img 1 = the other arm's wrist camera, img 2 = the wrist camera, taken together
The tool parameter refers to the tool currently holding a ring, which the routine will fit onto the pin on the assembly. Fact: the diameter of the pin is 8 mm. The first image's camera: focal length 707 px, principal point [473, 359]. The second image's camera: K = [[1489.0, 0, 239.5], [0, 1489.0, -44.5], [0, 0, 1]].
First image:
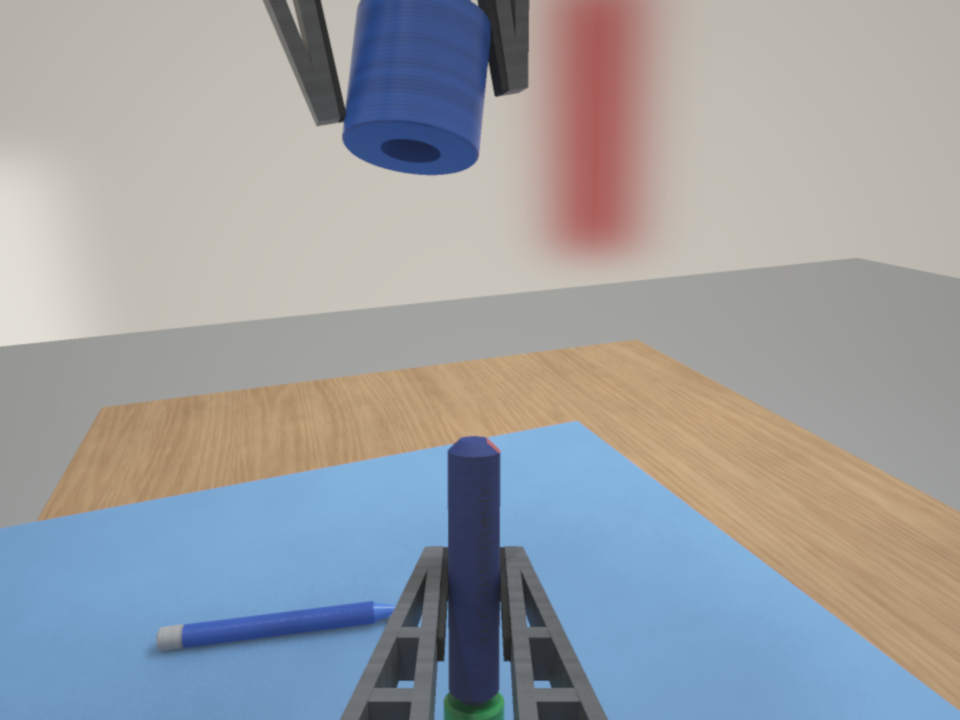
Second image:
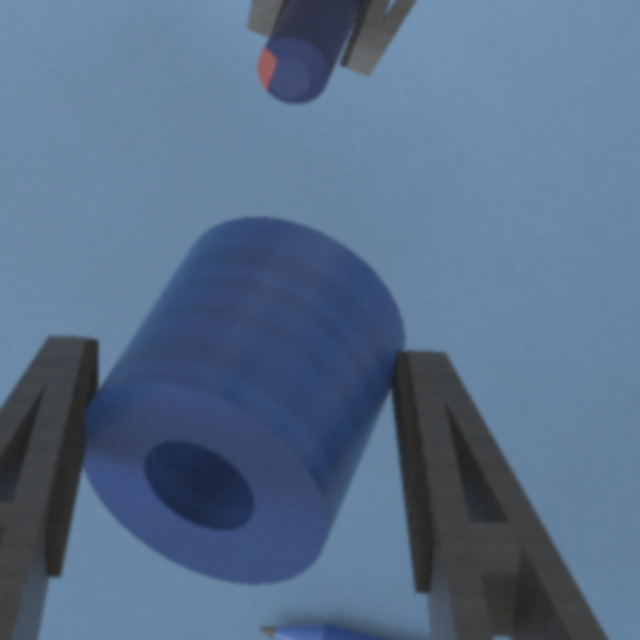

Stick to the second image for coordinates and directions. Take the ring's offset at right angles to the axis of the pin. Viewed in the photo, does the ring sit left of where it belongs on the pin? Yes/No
No
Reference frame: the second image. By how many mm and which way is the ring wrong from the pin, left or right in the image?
8.9 mm right
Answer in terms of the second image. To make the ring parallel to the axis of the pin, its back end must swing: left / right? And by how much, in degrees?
4.9° right
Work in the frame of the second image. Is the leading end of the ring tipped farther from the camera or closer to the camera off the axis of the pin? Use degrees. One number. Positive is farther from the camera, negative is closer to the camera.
-11.8
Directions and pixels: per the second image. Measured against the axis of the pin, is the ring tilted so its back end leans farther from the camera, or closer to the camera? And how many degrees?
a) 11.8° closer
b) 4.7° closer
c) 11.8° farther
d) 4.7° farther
c
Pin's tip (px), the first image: [473, 439]
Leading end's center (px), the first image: [410, 151]
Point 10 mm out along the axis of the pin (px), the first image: [473, 373]
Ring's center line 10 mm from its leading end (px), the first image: [417, 83]
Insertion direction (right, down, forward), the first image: [0.00, 0.99, 0.11]
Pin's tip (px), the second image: [289, 77]
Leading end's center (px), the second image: [292, 310]
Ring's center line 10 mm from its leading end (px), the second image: [245, 398]
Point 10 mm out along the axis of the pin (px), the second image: [268, 118]
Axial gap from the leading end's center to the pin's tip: 42.1 mm
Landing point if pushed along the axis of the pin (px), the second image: [373, 90]
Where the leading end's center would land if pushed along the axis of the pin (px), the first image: [413, 442]
